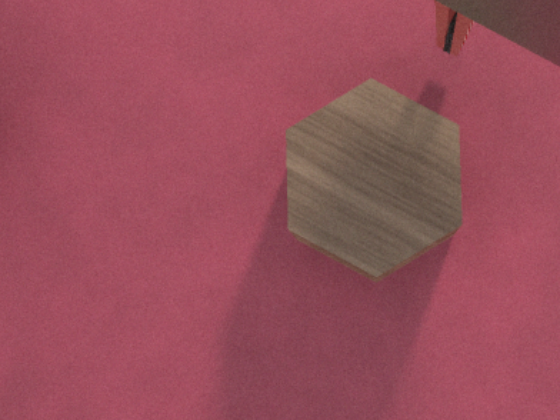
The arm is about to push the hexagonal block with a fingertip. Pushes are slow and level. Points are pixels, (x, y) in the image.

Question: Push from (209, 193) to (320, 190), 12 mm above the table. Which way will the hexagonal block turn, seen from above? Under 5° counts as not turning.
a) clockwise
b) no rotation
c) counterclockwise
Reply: b
